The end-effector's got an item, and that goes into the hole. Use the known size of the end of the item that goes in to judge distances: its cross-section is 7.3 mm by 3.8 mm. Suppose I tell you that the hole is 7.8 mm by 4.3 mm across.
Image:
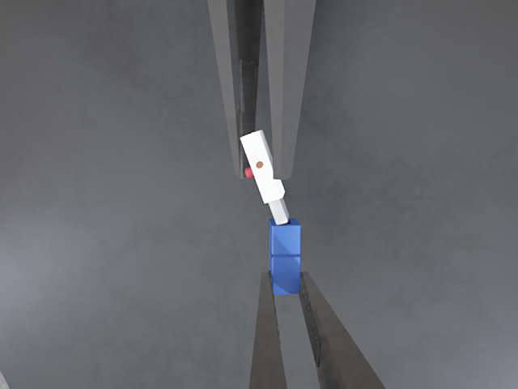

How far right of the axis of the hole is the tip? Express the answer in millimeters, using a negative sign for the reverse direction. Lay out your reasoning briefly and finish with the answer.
Tip at (283,220), hole at (284,221)
Gap along the axis ≈ 1.1 mm
Pushed straight in, it lands at (283,223)
Its miss has a component of 1.0 px left
Scale that way ≈ 2.91 px/mm
Offset = 1.0 / 2.91 = 0.3 mm
So: -0.3

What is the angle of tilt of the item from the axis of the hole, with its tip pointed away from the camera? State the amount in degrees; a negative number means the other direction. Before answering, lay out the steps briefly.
If it were straight, the item would be seen about 79° from end-on
It's seen about 76° from end-on
Its rear end leans 79 - 76 = 3° closer to the camera, so its tip points farther from the camera
So: 3

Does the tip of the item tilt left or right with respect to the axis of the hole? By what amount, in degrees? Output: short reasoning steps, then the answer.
Tip at (283,220)
30 mm back along its center line: (252,136)
If it were straight, that would be at (283,131)
The difference has a component of 30.6 px left
At about 3.03 px/mm, that's 30.6 / 3.03 = 10.1 mm
Its rear end leans asin(10.1 / 30) = 20° that way, so its tip points right
So: 20° right

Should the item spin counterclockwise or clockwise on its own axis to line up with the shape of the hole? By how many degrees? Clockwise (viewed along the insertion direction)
11° counterclockwise

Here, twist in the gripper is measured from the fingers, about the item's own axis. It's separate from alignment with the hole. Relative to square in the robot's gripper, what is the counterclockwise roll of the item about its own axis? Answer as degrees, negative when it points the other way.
22

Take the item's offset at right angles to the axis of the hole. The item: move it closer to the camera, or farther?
Farther

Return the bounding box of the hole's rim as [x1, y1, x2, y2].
[277, 219, 291, 224]

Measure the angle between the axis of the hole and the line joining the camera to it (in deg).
78

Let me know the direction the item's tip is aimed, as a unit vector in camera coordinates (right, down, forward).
[0.35, 0.93, 0.16]

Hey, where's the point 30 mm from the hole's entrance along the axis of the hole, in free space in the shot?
(284,134)
